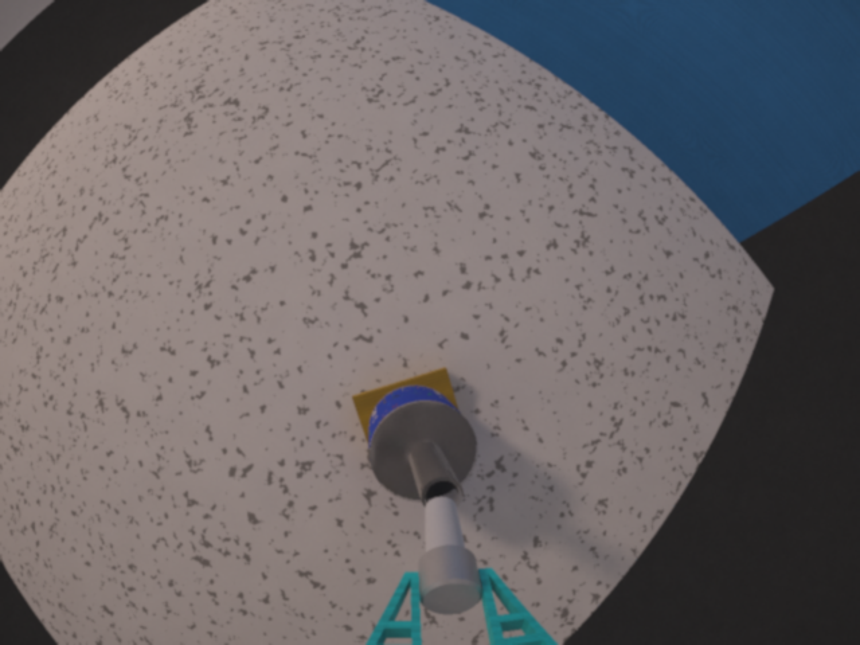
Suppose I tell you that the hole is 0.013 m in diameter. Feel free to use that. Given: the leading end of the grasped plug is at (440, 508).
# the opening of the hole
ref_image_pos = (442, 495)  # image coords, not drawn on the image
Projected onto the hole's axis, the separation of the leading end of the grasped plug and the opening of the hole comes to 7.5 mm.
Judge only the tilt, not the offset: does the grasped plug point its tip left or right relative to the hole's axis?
right
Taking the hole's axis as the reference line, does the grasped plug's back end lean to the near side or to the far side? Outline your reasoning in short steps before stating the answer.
Tip at (440, 508)
30 mm back along its center line: (447, 569)
If it were straight, that would be at (459, 554)
The difference has a component of 11.5 px to the far side
At about 2.5 px/mm, that's 11.5 / 2.5 = 4.6 mm
Its back end leans asin(4.6 / 30) = 9° that way, so its tip points to the near side
So: far side
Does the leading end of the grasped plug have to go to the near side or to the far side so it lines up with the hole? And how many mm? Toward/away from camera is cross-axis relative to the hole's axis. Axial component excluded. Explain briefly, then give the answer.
Tip at (440, 508), hole at (442, 495)
Gap along the axis ≈ 7.5 mm
Pushed straight in, it lands at (437, 499)
Its miss has a component of 1.6 px to the far side
Scale that way ≈ 2.25 px/mm
Offset = 1.6 / 2.25 = 0.7 mm
So: near side, 0.7 mm
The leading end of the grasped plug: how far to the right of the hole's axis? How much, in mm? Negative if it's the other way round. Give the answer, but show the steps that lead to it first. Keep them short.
Tip at (440, 508), hole at (442, 495)
Gap along the axis ≈ 7.5 mm
Pushed straight in, it lands at (437, 499)
Its miss has a component of 6.3 px left
Scale that way ≈ 2.63 px/mm
Offset = 6.3 / 2.63 = 2.4 mm
So: -2.4
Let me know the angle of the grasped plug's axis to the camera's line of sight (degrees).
40°
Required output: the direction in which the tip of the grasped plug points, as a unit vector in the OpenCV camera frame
[-0.05, -0.22, 0.97]
